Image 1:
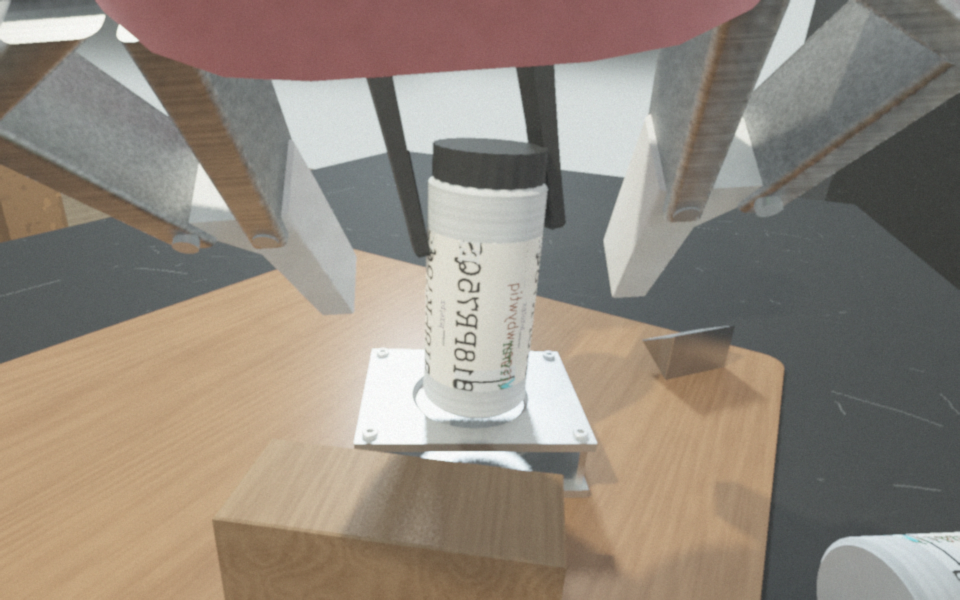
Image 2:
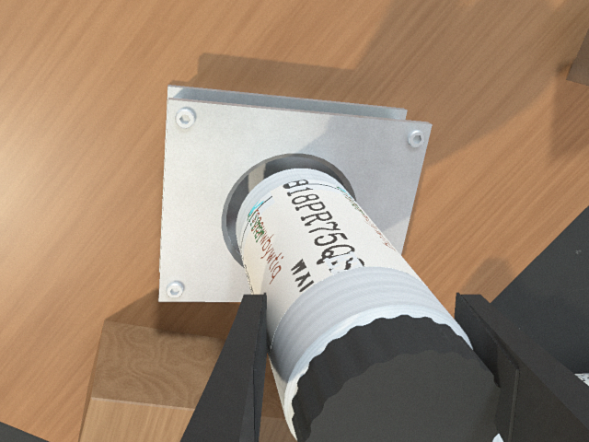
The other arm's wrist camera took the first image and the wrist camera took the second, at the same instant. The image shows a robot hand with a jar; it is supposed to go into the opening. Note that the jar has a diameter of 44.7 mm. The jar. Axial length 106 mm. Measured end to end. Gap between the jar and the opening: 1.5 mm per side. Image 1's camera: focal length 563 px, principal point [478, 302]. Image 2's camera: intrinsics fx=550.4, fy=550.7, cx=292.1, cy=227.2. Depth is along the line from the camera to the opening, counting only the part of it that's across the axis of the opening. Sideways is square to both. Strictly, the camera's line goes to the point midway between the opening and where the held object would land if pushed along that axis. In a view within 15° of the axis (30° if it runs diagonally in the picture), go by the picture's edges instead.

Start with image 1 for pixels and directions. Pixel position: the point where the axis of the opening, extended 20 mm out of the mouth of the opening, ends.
[473, 353]
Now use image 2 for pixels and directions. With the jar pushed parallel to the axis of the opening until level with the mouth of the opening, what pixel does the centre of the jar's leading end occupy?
[294, 222]
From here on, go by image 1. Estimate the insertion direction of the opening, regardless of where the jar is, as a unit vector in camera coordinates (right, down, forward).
[-0.06, 0.92, 0.39]
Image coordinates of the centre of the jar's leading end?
[474, 391]
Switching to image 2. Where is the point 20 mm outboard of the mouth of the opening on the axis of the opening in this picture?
[303, 243]
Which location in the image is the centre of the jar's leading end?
[295, 224]
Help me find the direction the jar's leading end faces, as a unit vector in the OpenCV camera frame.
[-0.21, -0.41, 0.89]
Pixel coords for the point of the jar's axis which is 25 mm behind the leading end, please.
[311, 254]
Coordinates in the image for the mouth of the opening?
[290, 220]
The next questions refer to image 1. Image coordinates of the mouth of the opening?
[470, 393]
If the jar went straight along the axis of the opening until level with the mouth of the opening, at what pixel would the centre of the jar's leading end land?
[473, 394]
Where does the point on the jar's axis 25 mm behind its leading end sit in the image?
[477, 341]
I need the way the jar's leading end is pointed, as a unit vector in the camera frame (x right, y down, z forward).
[-0.06, 0.92, 0.39]
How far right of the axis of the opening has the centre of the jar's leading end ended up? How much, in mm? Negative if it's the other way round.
+1.6
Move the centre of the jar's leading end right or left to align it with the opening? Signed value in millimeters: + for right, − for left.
-1.6
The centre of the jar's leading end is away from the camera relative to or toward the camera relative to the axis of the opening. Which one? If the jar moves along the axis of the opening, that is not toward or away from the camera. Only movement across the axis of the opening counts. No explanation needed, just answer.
toward
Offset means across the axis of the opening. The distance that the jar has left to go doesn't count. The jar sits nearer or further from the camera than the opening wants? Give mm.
Nearer, 0.7 mm.
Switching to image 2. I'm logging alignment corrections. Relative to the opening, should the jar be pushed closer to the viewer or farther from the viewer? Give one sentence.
It should be pushed closer to the viewer.
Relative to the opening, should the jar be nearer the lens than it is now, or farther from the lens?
Nearer
